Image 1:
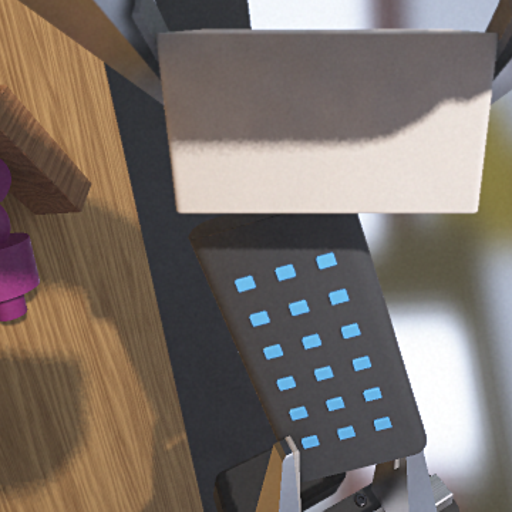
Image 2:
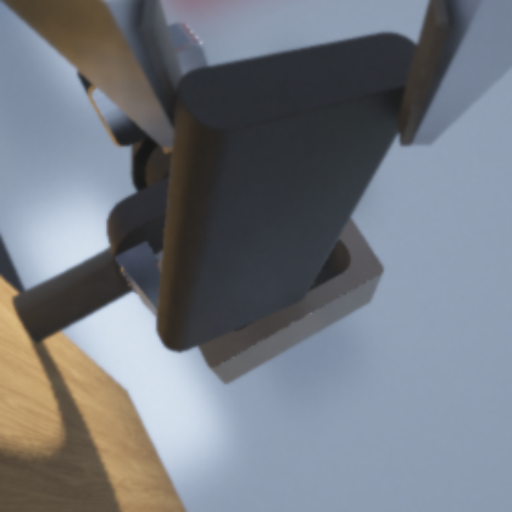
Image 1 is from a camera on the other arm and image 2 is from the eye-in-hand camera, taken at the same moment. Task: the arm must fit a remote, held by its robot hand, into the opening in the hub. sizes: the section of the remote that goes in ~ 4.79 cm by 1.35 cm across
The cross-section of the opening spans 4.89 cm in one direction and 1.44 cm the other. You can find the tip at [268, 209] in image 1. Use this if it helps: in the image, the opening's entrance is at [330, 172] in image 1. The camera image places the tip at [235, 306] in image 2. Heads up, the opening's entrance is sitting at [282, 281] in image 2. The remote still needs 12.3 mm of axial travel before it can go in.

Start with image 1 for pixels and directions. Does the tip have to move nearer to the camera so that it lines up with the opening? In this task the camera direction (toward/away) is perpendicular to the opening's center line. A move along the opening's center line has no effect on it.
Yes
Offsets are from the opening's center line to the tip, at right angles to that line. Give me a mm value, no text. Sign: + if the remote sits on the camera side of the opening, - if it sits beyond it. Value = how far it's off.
-4.5
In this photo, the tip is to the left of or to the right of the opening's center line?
Left
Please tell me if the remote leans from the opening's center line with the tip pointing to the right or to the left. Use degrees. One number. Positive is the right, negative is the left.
-17
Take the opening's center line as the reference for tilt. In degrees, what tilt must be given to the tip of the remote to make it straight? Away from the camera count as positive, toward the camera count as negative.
-3°
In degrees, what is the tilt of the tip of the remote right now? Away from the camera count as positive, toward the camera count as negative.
+3°
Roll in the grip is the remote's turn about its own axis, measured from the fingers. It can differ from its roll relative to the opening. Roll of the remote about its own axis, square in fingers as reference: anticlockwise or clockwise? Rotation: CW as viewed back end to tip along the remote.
Anticlockwise
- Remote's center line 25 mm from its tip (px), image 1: [296, 283]
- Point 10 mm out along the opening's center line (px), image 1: [330, 206]
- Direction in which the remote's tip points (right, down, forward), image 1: [-0.30, -0.91, -0.28]
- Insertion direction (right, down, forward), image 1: [0.00, -0.95, -0.32]
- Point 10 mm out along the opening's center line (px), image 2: [281, 272]
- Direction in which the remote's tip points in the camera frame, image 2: [-0.25, 0.53, 0.81]
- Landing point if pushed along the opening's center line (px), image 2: [239, 316]
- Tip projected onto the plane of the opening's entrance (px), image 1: [266, 168]
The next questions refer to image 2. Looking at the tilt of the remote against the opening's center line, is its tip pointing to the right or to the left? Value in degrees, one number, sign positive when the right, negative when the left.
-16
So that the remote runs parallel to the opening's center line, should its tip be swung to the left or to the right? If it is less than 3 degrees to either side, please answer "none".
Right
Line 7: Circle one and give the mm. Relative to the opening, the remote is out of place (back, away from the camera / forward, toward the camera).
Forward, toward the camera, 7.9 mm
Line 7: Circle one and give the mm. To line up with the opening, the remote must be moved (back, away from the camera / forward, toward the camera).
Back, away from the camera, 7.9 mm
